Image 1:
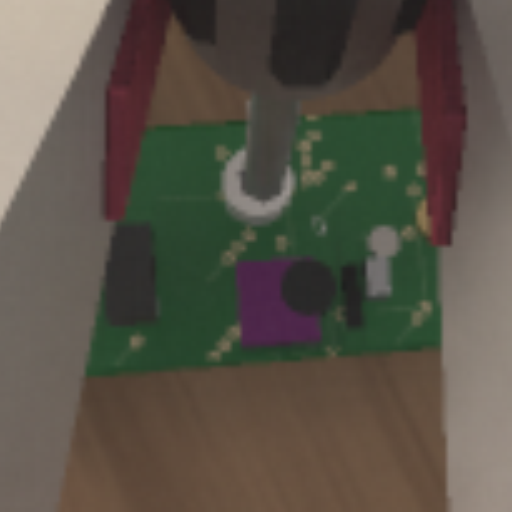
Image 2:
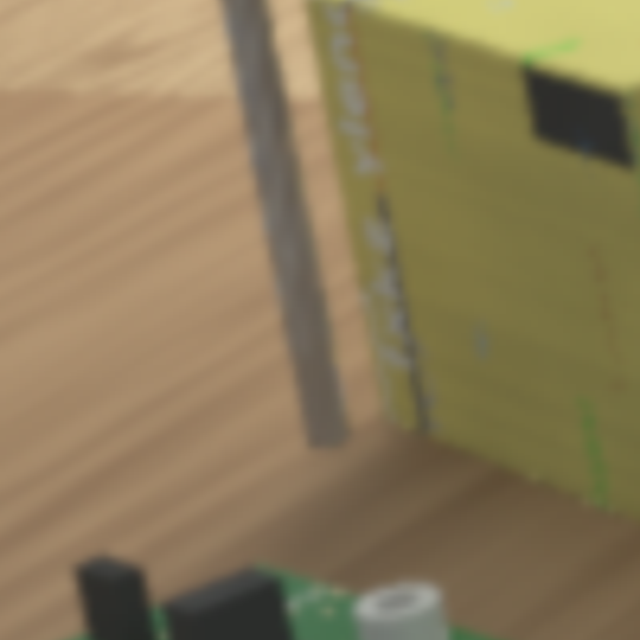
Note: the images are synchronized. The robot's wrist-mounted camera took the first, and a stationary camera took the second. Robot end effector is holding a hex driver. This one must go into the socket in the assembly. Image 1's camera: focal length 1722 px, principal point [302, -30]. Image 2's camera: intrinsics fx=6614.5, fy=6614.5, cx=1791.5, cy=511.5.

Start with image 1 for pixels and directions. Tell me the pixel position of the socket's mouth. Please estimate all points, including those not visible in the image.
[257, 180]
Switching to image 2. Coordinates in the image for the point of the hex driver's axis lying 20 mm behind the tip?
[292, 251]
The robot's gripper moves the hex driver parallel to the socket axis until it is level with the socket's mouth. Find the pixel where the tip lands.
[363, 614]
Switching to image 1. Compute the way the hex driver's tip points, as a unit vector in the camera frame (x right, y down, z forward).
[-0.05, 0.31, 0.95]
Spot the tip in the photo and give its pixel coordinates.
[263, 182]
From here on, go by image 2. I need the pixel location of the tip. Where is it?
[329, 441]
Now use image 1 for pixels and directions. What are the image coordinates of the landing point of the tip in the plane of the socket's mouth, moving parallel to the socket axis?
[259, 213]
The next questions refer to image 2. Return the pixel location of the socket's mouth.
[396, 601]
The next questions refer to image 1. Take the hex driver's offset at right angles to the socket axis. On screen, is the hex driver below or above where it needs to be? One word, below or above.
below
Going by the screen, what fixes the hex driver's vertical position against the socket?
Bring it higher
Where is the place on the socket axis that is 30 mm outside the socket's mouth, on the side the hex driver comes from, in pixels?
[265, 123]
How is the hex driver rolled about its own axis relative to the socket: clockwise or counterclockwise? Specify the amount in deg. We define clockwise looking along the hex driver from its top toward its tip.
Can't tell exactly from this view: somewhere between 29 degrees clockwise and 2 degrees counterclockwise. I'd look again from closer, or from another side.
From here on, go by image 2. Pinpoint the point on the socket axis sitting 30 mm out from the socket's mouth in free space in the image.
[343, 321]
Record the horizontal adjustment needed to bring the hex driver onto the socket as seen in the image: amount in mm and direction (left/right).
3.5 mm right
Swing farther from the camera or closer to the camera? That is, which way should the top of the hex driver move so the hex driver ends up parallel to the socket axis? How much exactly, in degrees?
0 degrees
